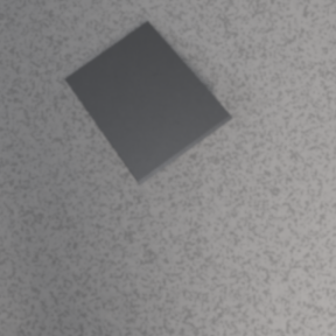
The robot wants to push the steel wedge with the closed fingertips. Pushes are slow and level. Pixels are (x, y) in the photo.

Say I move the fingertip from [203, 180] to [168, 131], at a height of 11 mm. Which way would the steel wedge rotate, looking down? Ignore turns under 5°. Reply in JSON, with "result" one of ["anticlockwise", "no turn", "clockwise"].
{"result": "no turn"}
